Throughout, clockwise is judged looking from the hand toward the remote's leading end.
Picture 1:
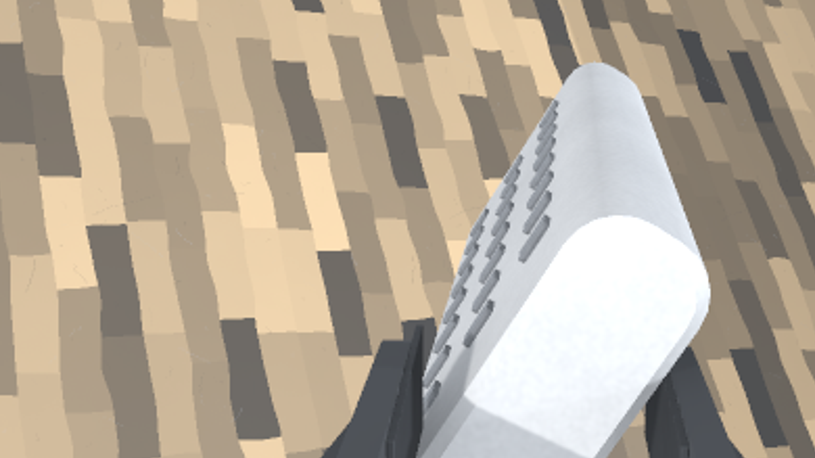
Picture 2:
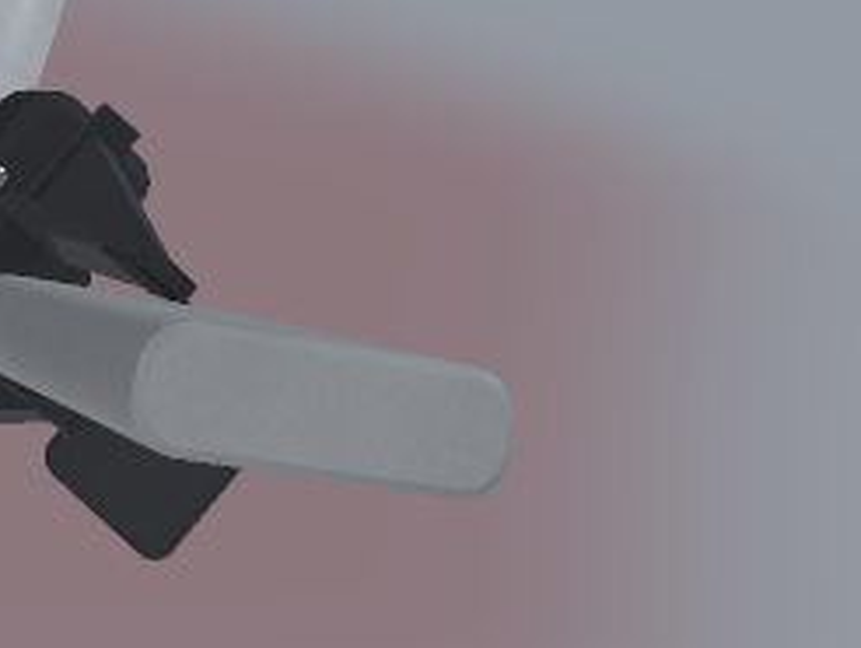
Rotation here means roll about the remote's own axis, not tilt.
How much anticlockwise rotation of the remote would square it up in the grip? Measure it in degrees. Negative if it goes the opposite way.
+31
